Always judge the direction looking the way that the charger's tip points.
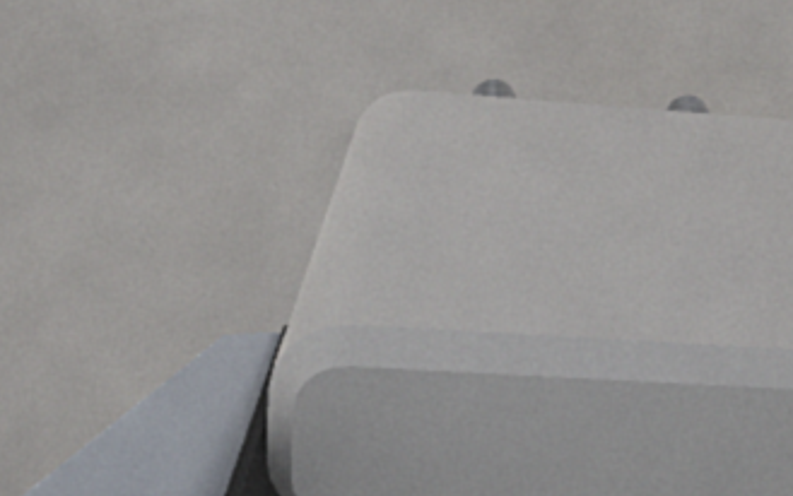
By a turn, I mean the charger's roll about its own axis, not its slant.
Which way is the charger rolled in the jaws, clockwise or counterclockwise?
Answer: clockwise
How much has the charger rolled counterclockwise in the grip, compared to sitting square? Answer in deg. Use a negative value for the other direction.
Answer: -8.1
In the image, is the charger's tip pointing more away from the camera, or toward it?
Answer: away
